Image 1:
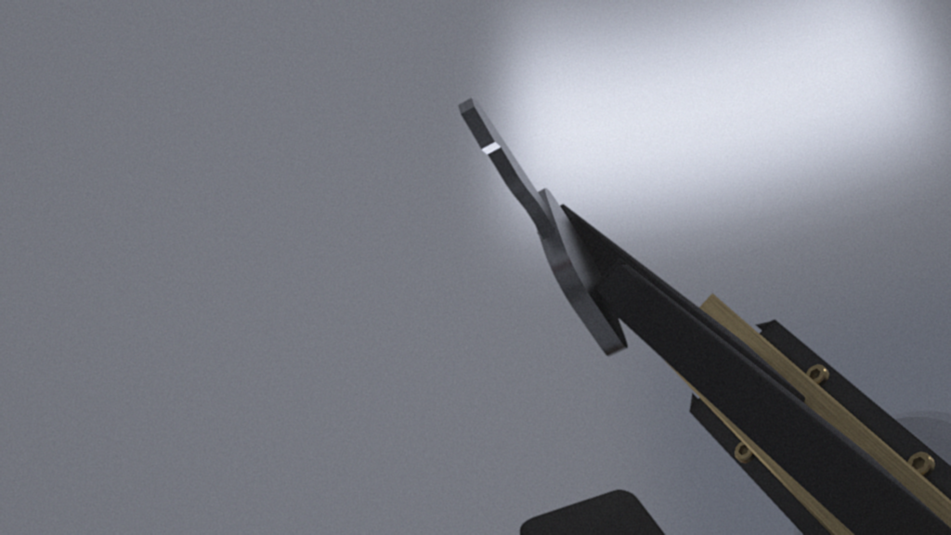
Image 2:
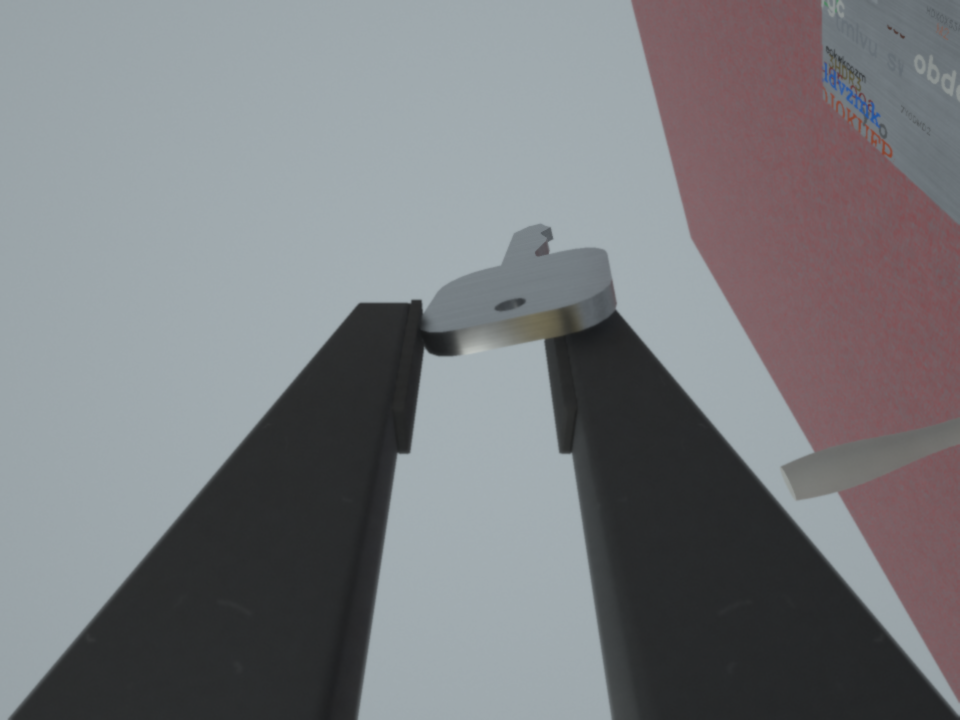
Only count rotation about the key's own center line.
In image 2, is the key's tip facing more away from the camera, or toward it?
away
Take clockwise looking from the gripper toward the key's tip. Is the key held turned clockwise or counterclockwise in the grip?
counterclockwise
